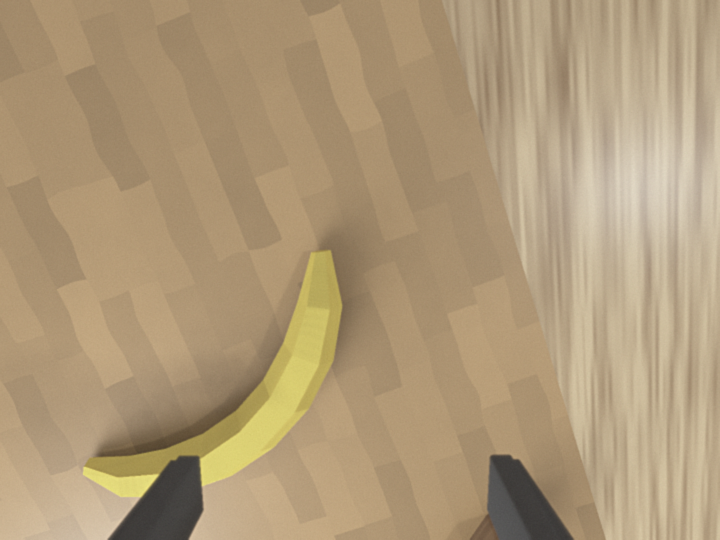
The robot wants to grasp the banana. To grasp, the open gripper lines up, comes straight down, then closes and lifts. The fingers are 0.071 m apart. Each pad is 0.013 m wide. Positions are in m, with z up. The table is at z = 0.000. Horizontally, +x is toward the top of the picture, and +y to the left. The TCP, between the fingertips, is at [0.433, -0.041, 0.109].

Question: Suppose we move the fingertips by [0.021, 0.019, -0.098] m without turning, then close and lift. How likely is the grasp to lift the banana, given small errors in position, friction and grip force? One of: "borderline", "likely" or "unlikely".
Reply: borderline

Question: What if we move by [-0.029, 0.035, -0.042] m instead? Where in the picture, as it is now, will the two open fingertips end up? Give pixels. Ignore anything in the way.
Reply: [153, 478] and [350, 477]

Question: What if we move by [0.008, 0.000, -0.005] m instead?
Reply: [208, 443] and [483, 442]
